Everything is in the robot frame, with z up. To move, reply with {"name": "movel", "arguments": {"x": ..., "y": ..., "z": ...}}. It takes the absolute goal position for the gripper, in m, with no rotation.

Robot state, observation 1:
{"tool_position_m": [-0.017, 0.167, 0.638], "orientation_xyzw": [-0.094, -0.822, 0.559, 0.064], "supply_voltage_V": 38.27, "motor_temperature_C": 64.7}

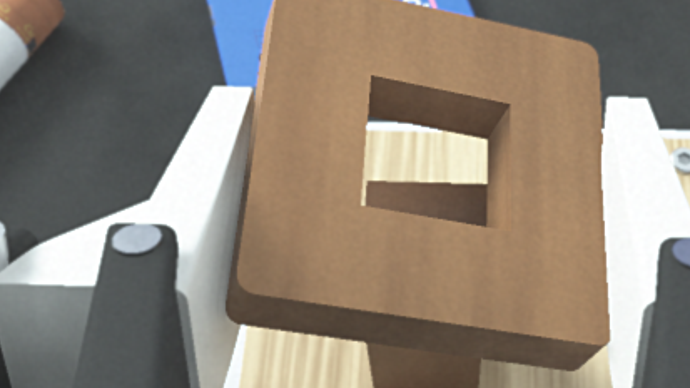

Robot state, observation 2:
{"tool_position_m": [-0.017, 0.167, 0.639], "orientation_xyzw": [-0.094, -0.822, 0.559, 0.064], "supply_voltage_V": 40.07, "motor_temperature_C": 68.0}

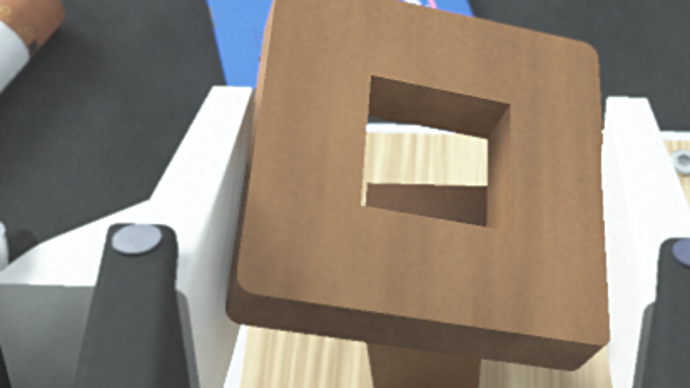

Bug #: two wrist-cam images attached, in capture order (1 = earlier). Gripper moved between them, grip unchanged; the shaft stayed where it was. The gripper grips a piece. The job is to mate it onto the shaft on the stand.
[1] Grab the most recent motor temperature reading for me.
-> 68.0 C
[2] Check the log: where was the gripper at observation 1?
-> [-0.017, 0.167, 0.638]
